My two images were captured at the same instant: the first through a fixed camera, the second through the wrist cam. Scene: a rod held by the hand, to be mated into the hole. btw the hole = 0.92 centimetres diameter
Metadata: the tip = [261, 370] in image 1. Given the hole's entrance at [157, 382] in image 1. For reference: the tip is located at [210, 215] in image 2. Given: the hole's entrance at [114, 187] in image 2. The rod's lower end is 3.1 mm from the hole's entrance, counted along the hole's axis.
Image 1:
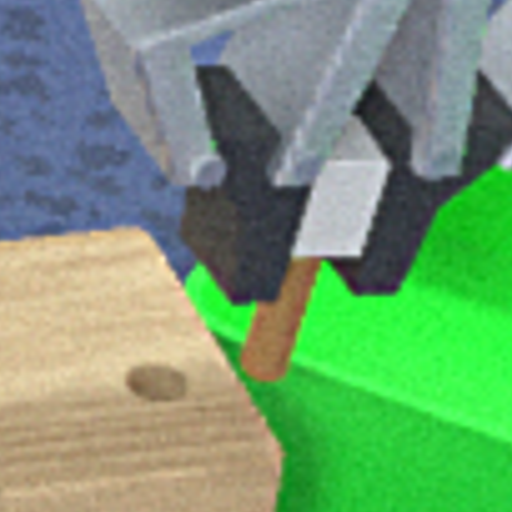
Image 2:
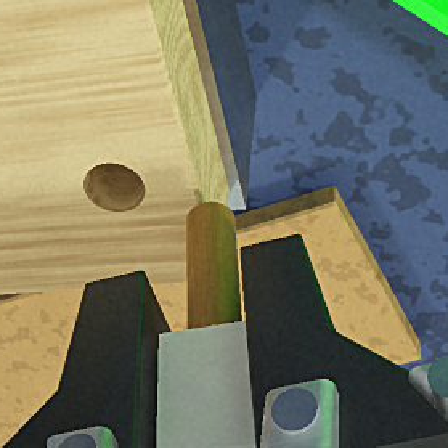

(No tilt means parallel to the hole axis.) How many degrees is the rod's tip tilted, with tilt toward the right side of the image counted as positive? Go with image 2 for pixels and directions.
-7°

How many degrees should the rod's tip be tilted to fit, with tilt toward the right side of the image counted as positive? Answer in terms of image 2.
7°

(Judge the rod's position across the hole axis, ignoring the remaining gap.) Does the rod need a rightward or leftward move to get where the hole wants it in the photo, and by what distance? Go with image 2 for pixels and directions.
Leftward, 14 mm

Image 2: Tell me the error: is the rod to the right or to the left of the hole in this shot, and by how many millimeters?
To the right, 14 millimeters
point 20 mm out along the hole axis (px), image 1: [174, 267]
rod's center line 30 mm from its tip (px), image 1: [317, 198]
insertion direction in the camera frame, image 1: [-0.10, 0.86, 0.49]
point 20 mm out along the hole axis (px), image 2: [84, 292]
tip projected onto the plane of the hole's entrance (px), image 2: [212, 201]
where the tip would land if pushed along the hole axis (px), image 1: [258, 388]

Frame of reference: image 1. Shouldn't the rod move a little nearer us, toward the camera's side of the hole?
Yes

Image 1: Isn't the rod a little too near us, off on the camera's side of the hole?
No
